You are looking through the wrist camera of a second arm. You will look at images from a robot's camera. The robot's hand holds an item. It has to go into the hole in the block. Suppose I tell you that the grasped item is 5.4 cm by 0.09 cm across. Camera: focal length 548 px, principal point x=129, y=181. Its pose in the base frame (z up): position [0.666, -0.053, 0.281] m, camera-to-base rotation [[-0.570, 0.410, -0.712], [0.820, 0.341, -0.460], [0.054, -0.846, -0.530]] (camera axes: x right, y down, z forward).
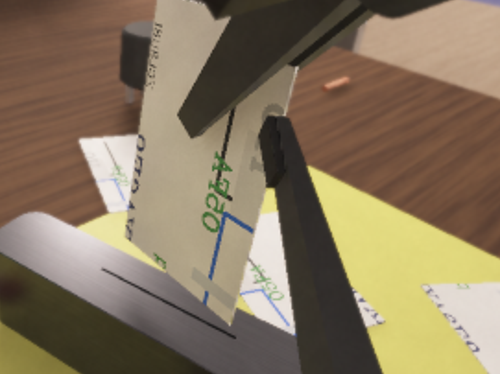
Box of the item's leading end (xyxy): [126, 238, 228, 322]
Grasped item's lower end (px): x=172, y=276
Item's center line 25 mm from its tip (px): x=184, y=210
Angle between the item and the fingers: 41°
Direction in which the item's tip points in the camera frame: [-0.12, 0.89, 0.43]
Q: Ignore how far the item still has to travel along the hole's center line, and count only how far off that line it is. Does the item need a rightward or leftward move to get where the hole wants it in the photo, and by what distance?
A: Leftward, 1.7 mm
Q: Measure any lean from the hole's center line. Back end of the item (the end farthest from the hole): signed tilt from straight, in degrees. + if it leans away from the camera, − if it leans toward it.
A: 7°
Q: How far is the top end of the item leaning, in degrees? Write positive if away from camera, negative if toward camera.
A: +7°
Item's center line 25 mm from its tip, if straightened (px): x=180, y=215
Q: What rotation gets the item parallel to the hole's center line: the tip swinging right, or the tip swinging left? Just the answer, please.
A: Right
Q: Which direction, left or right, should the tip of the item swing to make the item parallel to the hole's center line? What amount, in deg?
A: 3° right
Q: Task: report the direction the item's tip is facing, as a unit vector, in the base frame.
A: [0.13, 0.01, -0.99]
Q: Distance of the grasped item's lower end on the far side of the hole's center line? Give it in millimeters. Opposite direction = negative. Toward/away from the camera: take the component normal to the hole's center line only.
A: -0.9
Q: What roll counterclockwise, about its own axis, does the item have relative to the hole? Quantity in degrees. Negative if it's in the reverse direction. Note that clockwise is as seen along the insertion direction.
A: -20
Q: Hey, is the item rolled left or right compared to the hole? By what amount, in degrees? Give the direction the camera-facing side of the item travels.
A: 20° left
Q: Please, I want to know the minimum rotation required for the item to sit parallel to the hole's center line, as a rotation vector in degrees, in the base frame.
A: [0, 7, 0]
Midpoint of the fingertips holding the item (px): x=199, y=121
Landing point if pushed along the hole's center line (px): x=169, y=303
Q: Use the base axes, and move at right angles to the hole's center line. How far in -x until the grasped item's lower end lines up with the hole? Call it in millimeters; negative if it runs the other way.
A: 0.0
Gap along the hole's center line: 12.3 mm
